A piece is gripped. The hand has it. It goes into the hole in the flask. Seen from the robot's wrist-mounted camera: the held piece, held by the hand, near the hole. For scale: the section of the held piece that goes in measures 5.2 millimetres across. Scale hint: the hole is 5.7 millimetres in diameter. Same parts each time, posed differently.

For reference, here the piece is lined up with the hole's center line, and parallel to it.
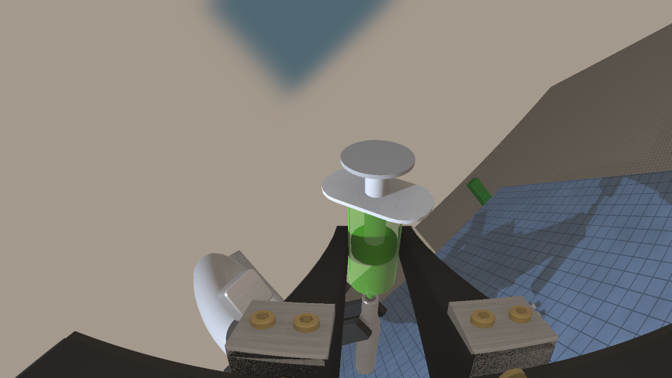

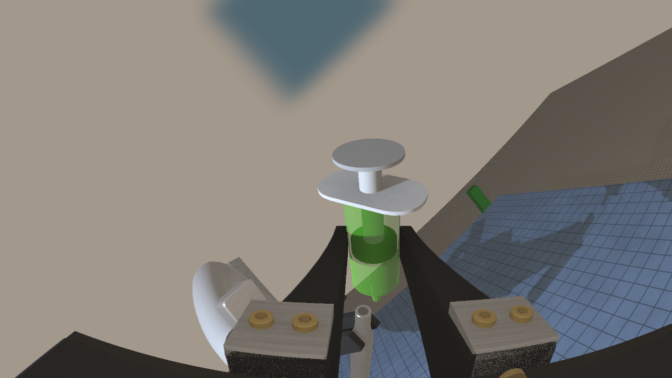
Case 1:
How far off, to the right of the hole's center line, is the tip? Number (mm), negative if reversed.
6.3

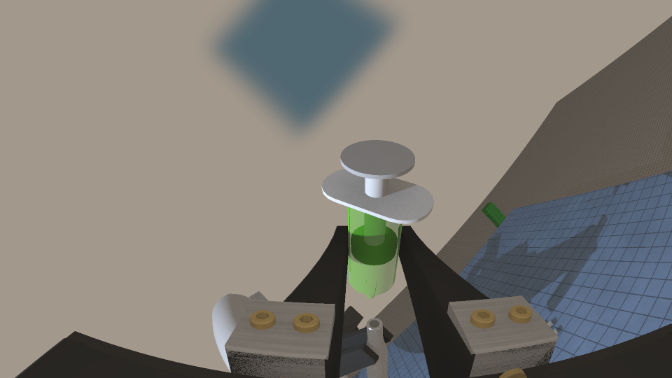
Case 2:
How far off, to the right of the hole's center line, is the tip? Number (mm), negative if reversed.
-0.9
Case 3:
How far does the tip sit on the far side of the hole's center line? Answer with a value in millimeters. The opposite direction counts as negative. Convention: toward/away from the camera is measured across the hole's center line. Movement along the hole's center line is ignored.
3.7
